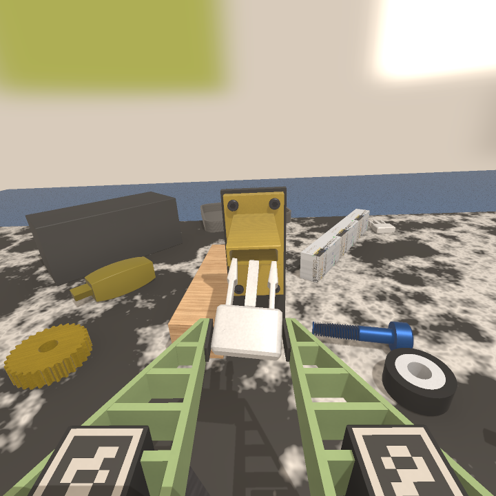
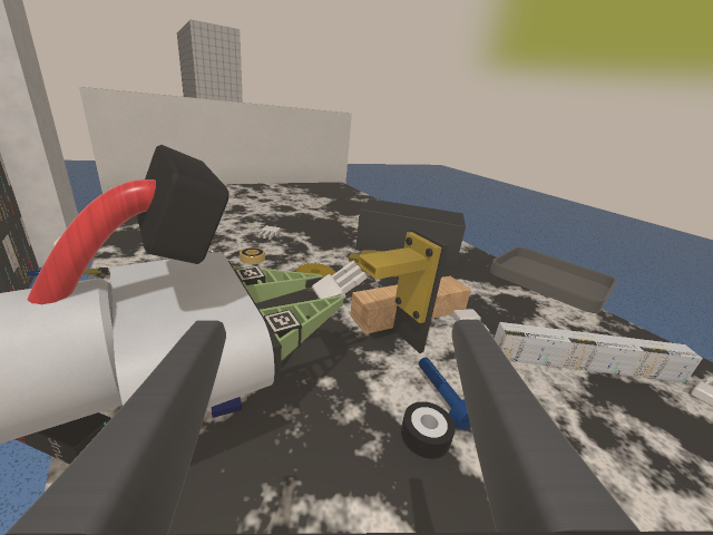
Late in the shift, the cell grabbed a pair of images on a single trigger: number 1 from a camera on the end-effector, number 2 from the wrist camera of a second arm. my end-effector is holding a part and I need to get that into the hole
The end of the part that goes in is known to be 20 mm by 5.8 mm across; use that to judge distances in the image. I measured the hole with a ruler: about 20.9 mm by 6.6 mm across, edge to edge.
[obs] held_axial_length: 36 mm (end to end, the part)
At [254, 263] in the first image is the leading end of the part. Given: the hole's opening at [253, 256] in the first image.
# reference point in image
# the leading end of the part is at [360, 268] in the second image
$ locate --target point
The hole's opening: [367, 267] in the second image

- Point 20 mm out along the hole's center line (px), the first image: [253, 279]
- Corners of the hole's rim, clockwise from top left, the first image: [229, 250], [277, 248], [277, 262], [230, 263]
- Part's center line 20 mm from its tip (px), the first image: [249, 309]
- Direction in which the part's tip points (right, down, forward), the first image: [0.10, -0.84, 0.53]
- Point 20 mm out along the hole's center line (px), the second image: [343, 271]
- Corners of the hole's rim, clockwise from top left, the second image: [360, 257], [375, 269], [374, 277], [359, 265]
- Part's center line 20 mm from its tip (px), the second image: [337, 284]
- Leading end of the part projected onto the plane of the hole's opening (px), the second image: [367, 267]
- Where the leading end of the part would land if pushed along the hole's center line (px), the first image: [254, 256]

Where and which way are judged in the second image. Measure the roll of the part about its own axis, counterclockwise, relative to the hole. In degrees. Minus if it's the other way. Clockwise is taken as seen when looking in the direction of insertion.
-4

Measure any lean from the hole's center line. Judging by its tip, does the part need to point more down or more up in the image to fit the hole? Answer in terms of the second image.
down

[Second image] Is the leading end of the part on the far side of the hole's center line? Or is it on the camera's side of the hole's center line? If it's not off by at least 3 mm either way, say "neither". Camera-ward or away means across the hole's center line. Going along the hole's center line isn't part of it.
neither

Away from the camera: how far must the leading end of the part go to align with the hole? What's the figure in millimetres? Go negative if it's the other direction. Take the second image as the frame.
0

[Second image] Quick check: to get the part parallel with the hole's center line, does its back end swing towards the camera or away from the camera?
Towards

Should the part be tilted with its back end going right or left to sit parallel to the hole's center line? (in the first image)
Right

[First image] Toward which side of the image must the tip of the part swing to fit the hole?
Left
